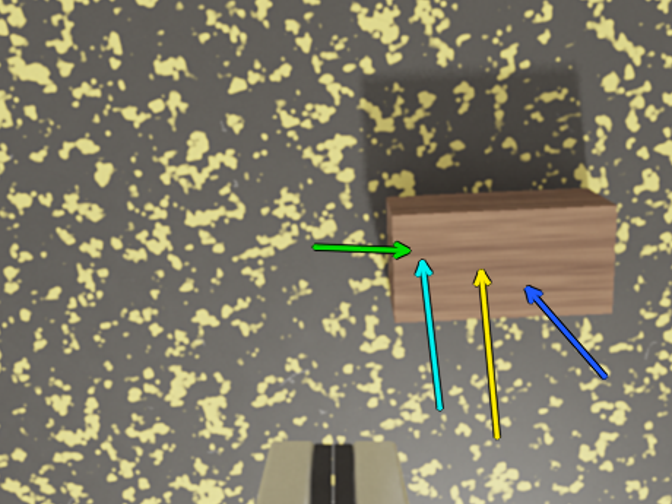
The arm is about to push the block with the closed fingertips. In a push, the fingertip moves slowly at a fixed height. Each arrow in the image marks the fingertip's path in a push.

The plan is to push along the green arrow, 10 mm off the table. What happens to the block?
It slides along with almost no turn.
